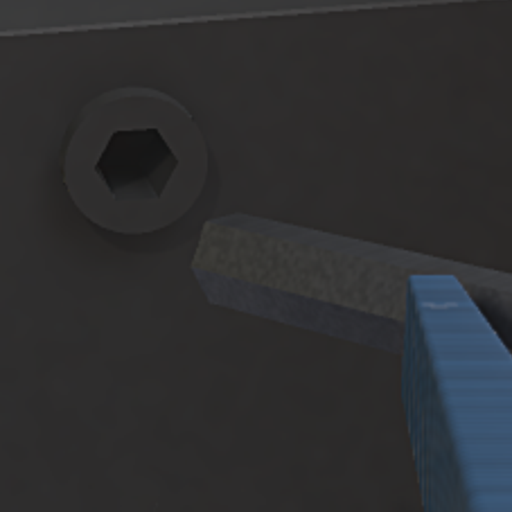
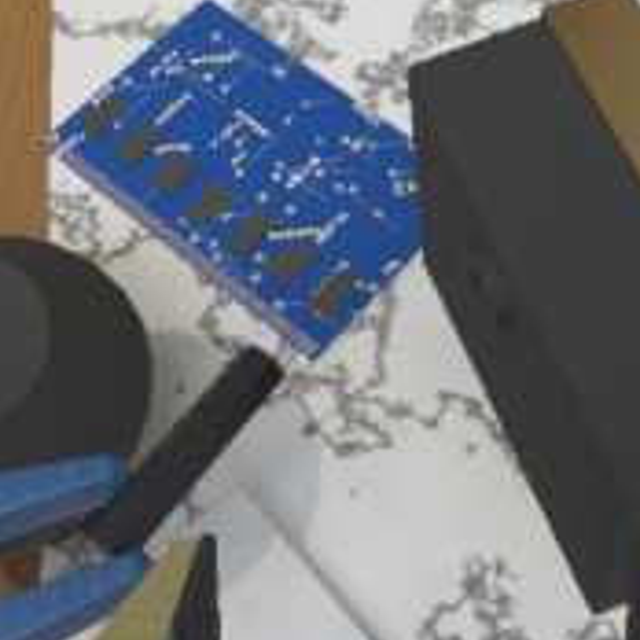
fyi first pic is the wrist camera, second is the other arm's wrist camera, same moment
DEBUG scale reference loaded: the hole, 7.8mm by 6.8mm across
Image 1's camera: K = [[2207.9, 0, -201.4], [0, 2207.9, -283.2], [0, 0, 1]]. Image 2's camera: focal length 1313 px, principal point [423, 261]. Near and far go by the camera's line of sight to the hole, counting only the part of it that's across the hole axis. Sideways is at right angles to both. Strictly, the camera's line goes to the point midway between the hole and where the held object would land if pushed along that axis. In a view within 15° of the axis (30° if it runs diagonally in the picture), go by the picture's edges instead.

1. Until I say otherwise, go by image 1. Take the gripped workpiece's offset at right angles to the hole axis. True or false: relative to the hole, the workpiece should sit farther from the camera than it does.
True
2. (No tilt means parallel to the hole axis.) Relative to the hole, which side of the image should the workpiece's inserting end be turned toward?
Right
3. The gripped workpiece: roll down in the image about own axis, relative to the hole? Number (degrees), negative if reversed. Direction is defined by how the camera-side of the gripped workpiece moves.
-3
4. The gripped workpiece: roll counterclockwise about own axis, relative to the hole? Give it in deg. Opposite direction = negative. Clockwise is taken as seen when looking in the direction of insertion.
-3
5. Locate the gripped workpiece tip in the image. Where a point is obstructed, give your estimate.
[219, 256]
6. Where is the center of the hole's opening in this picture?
[136, 165]
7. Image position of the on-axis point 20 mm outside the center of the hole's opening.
[186, 253]
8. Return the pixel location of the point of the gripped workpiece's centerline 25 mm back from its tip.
[489, 323]
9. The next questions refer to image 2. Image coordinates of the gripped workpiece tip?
[265, 359]
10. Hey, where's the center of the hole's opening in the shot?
[478, 289]
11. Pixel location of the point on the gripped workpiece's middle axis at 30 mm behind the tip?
[115, 535]
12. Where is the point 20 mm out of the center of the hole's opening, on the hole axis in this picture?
[345, 342]
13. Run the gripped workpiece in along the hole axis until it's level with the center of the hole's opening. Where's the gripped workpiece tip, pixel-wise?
[478, 276]
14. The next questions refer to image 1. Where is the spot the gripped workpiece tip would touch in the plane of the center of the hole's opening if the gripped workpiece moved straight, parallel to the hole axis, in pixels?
[137, 118]
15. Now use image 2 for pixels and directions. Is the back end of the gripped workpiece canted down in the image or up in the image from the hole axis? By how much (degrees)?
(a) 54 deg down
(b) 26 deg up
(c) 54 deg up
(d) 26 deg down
d
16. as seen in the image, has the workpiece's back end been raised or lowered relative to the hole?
it's been lowered.
